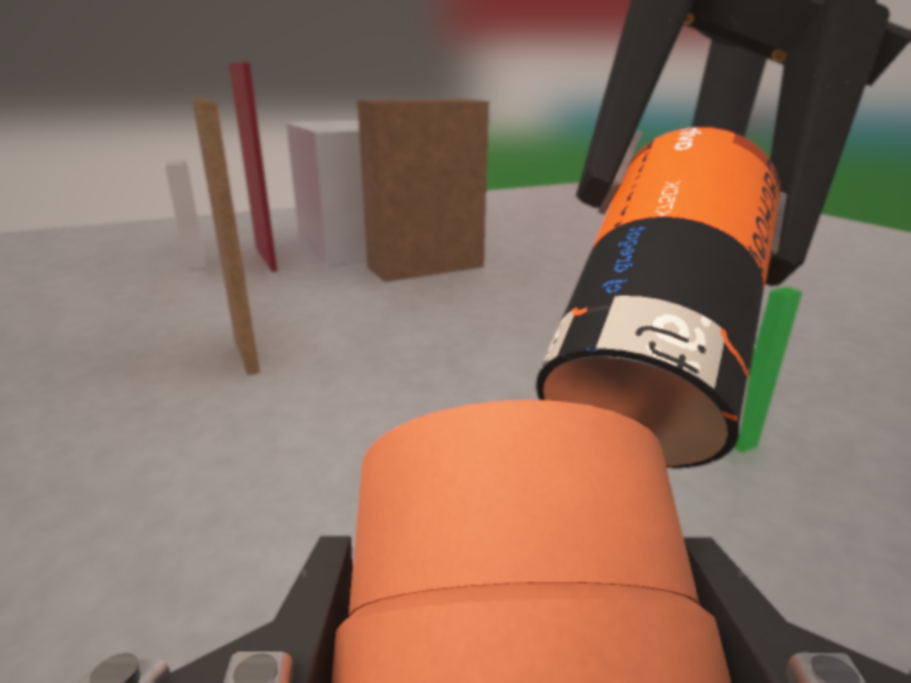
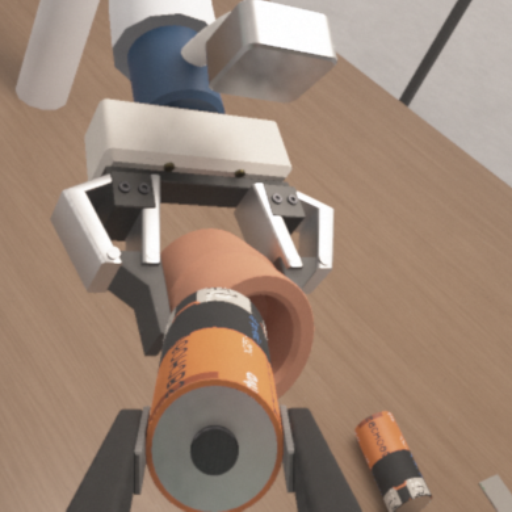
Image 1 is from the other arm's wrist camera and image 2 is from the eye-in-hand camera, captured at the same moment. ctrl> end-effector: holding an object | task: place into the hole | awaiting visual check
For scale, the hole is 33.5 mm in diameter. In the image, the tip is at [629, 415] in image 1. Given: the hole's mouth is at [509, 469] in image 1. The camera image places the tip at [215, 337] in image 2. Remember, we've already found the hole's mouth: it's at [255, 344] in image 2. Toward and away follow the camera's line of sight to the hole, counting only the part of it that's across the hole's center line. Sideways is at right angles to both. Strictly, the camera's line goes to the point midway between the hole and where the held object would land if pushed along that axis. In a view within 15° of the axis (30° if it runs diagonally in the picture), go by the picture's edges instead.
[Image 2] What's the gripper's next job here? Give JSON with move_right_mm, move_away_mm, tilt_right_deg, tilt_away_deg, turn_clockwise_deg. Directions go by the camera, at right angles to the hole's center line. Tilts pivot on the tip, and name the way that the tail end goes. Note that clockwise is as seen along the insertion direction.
{"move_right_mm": 7.7, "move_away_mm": 19.3, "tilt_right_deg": 16, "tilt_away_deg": 20, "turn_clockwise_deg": 0}
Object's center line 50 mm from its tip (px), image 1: [686, 225]
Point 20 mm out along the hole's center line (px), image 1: [502, 368]
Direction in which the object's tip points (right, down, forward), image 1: [-0.41, 0.74, -0.53]
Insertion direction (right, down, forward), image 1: [0.01, 0.82, -0.57]
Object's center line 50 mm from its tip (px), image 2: [214, 422]
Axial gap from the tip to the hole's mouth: 6.8 mm
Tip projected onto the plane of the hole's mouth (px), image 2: [207, 328]
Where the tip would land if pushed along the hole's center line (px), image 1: [637, 453]
